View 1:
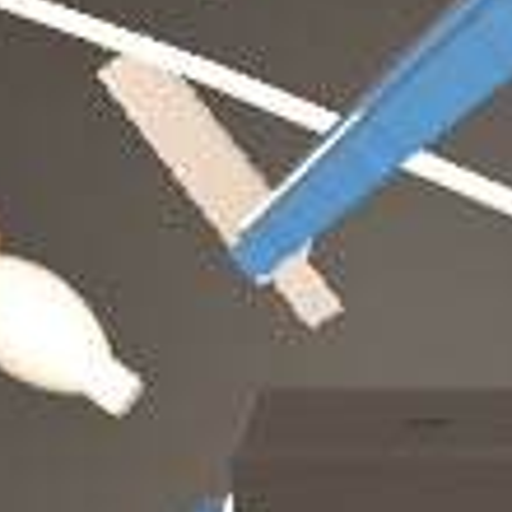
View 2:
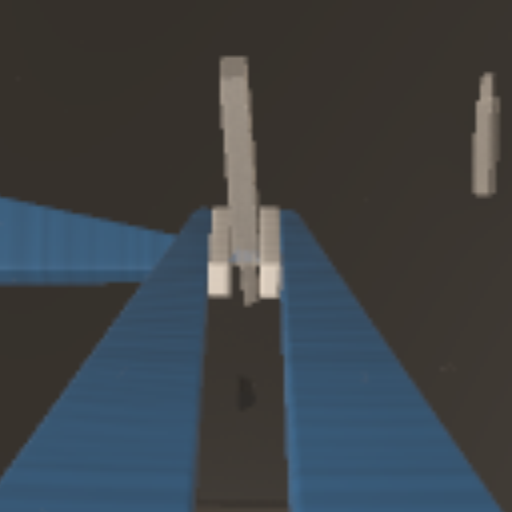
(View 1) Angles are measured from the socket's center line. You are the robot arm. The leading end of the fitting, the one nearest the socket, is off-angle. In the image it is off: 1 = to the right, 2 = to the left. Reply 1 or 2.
1

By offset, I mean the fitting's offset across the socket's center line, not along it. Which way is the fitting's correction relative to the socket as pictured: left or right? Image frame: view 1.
Right

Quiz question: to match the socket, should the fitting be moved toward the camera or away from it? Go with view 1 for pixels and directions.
Toward it

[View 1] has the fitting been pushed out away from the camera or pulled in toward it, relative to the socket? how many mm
pushed out away from the camera, 1.1 mm

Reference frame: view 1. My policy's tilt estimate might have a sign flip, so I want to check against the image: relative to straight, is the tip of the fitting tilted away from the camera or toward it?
The tip is tilted away from the camera.
